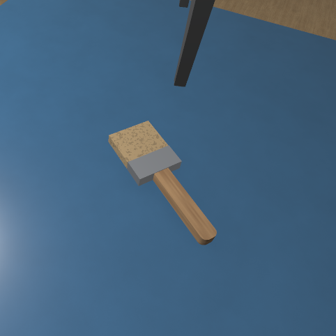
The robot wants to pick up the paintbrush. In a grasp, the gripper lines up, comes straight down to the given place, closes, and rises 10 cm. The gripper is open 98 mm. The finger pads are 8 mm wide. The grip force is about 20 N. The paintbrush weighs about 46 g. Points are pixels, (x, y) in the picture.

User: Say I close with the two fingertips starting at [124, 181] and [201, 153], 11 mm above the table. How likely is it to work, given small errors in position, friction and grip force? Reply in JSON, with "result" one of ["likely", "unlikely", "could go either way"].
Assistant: {"result": "could go either way"}
